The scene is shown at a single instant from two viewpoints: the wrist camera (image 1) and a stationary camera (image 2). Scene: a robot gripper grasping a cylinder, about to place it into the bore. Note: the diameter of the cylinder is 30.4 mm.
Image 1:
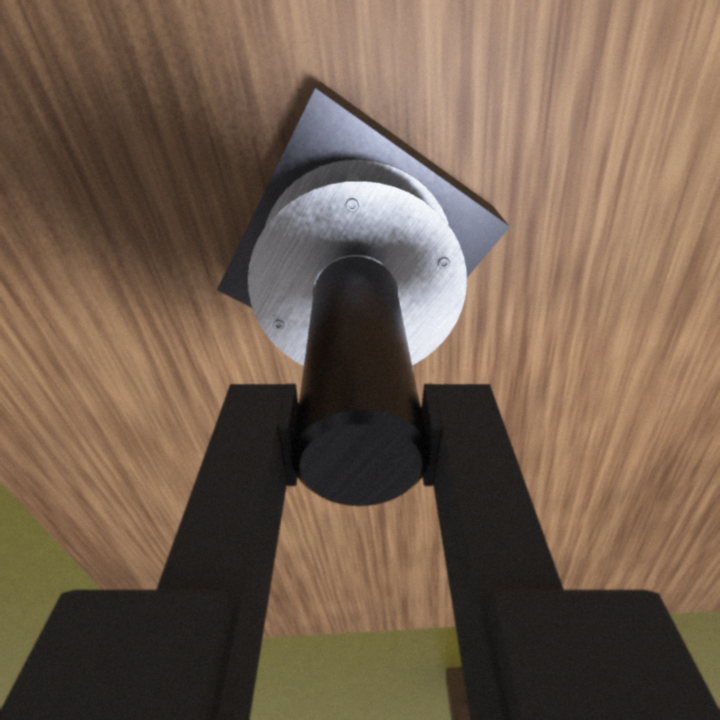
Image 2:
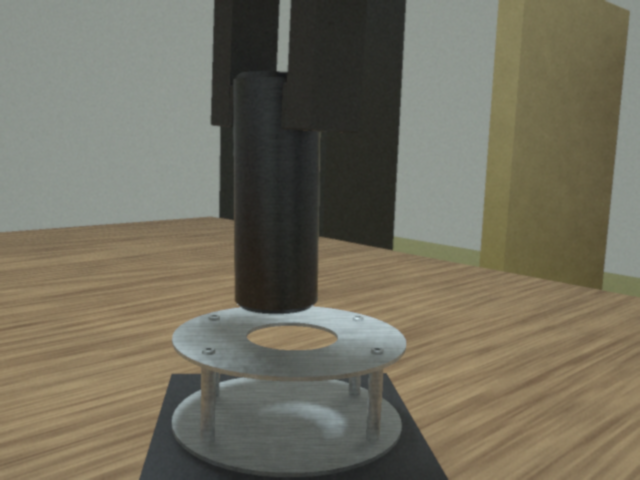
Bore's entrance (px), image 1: (355, 295)
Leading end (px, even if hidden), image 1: (355, 293)
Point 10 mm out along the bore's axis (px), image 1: (355, 308)
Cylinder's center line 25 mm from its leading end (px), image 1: (356, 329)
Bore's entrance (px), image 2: (292, 335)
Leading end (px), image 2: (276, 304)
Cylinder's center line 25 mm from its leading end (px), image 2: (276, 237)
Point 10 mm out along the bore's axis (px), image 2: (293, 309)
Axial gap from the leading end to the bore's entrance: 12.9 mm
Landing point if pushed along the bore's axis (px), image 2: (275, 338)
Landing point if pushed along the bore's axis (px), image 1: (355, 277)
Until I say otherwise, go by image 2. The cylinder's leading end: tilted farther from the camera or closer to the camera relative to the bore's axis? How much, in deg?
0.0 degrees
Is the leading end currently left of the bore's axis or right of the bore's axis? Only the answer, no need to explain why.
Left
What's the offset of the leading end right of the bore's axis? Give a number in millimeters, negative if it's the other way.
-6.3
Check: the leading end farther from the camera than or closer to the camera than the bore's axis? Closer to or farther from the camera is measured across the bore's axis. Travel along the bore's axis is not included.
Closer
